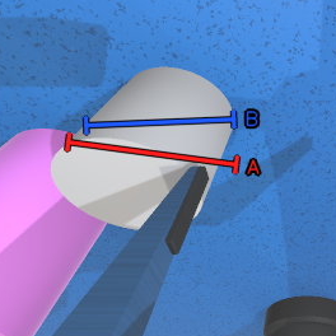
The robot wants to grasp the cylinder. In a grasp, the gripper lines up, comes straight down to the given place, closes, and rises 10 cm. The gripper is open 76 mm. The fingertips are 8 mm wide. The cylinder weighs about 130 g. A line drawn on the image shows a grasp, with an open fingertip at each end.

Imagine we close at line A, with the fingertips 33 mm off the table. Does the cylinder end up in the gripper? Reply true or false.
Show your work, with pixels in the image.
Open fingertips: [68, 142] and [236, 164]
Way in: clear.
The fingers overlap it by 20 mm from their tips.
Width at the pads: 59 mm
Once gripped, the pads press on it head-on.
Weight: about 130 g
Center of mass: [158, 146], 2 mm horizontally from the middle of where it's gripped
The pads can hold that.
Answer: true
